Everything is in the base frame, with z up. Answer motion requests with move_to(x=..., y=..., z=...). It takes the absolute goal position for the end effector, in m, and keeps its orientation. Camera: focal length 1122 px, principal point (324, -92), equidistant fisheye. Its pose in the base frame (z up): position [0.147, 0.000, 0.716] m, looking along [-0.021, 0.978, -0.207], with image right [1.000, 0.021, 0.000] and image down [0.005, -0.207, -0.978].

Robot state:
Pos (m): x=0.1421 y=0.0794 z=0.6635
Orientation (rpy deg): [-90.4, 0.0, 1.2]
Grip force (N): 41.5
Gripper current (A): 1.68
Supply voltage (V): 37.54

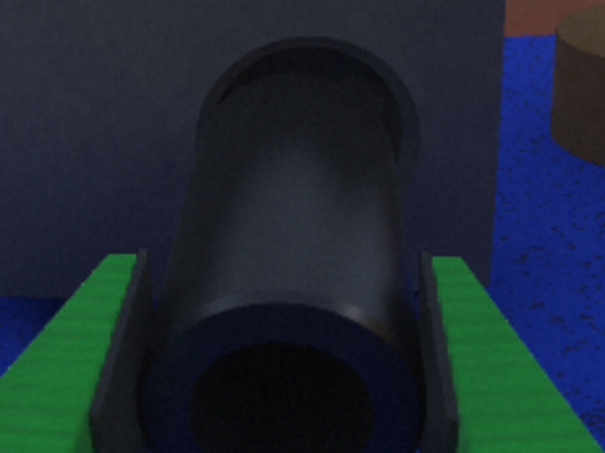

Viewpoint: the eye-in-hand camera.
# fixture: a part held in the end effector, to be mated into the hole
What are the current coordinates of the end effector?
x=0.1421 y=0.0794 z=0.6635
